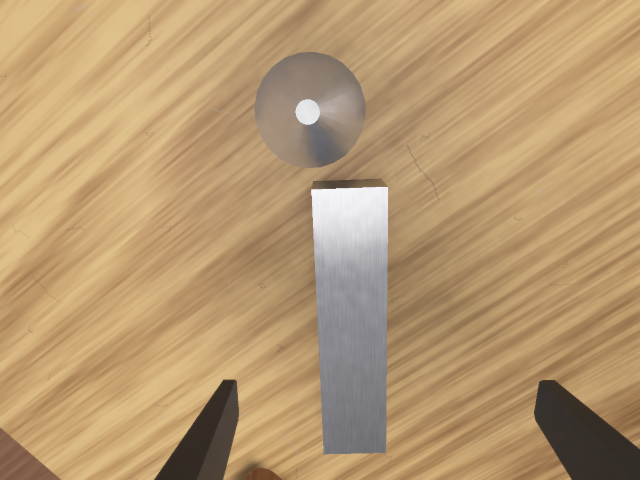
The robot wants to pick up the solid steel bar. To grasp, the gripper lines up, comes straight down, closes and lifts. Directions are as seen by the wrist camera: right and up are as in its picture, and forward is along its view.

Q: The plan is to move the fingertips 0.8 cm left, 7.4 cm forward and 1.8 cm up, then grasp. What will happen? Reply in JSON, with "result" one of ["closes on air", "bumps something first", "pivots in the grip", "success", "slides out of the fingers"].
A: {"result": "success"}
